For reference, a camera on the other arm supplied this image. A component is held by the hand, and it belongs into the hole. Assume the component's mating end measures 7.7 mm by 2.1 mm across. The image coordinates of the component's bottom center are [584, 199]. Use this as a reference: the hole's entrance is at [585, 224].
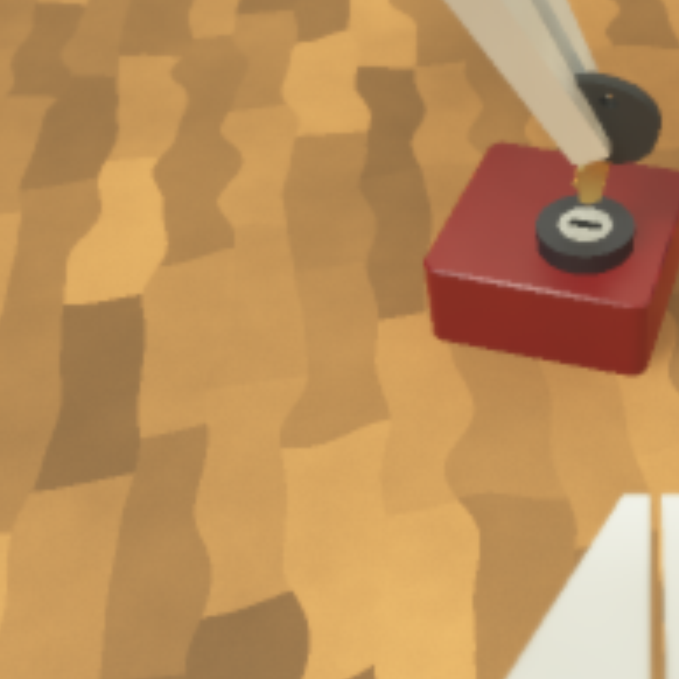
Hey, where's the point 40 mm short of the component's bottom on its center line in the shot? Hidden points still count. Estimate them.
[611, 94]
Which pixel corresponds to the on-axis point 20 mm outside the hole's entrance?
[585, 160]
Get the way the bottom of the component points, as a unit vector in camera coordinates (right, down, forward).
[-0.18, 0.50, 0.85]
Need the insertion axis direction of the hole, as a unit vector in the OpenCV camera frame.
[-0.02, 0.72, 0.69]
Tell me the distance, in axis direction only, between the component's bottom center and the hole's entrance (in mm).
7.6 mm
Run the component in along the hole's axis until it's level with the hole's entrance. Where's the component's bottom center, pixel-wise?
[584, 223]
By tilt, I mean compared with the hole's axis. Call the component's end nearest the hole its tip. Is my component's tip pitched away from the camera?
Yes.
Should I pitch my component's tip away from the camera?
No.
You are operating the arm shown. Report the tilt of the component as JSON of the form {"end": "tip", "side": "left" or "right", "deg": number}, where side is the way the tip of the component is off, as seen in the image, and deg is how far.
{"end": "tip", "side": "left", "deg": 8.7}
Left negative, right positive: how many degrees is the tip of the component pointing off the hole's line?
-8.7°
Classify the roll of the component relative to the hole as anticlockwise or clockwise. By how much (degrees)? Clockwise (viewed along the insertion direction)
Hard to tell from this view: probably between 22.0 degrees clockwise and 21.0 degrees anticlockwise. A closer look or another angle would help.
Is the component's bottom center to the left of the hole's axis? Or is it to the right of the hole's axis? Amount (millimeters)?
left, 0.2 mm
